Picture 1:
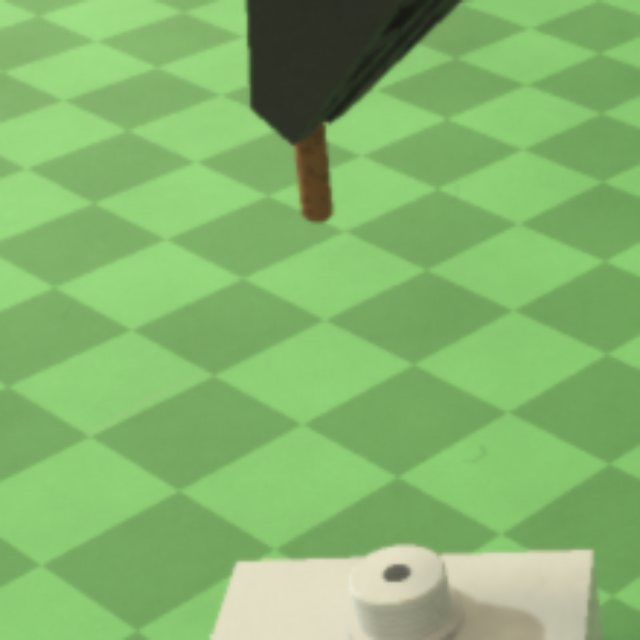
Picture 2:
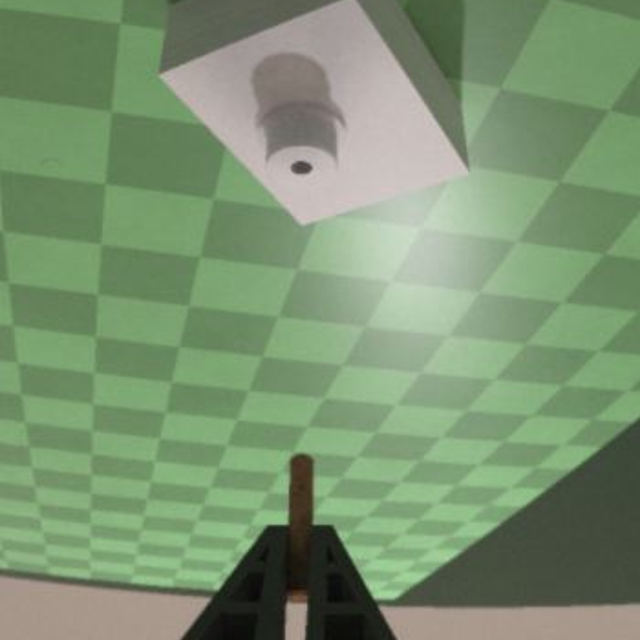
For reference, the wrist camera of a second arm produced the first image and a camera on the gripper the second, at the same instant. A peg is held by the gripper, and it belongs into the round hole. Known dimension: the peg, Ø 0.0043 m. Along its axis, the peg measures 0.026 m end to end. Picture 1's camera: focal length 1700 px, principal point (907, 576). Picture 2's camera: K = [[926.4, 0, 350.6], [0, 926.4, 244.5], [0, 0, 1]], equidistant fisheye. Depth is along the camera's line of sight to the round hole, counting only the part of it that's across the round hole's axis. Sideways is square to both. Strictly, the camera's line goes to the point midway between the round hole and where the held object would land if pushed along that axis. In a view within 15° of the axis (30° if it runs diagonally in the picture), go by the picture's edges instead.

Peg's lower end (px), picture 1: (317, 217)
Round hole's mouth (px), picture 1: (396, 573)
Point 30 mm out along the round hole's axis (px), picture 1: (365, 423)
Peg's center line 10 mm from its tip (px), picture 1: (311, 152)
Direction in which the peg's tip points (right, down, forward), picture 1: [-0.14, 0.75, 0.65]
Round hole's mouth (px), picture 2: (301, 168)
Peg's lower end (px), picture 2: (302, 457)
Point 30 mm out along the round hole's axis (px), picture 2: (299, 287)
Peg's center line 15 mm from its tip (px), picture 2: (300, 534)
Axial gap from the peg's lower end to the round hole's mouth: 65.5 mm
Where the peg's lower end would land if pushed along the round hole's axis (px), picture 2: (304, 168)
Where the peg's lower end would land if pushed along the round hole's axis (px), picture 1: (394, 575)
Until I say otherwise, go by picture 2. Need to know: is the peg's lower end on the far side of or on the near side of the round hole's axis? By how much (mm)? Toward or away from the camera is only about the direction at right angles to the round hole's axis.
0.0 mm
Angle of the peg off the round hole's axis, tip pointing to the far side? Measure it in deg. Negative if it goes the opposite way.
6
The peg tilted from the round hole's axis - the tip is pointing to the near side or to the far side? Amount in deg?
Far side, 6°
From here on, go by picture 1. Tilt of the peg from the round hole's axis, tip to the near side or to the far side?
Far side
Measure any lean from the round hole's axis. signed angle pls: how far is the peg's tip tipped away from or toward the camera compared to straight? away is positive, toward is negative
+4°
